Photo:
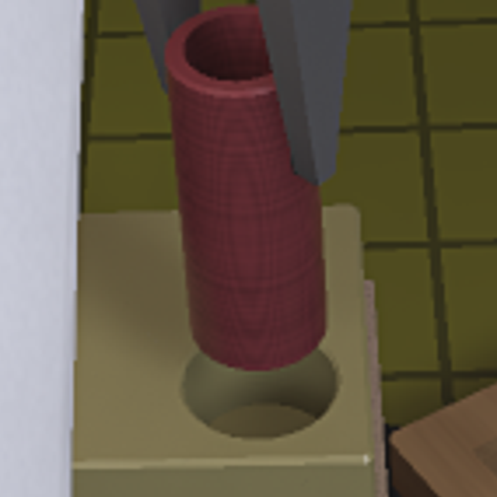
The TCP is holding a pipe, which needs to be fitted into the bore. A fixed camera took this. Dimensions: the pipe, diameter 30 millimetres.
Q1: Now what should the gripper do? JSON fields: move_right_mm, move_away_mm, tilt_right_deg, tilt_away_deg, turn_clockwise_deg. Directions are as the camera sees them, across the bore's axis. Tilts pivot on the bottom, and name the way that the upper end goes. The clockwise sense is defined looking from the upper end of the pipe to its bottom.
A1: {"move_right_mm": -0.8, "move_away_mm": 0.9, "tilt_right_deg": 0, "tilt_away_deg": 0, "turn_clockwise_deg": 0}
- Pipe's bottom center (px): [258, 321]
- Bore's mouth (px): [259, 379]
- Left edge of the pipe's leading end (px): [189, 325]
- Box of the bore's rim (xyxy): [182, 325, 335, 435]
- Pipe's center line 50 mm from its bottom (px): [245, 142]
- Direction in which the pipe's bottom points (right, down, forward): [0.10, 0.85, 0.52]
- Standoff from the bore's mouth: 18.0 mm
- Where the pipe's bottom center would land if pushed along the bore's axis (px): [263, 381]
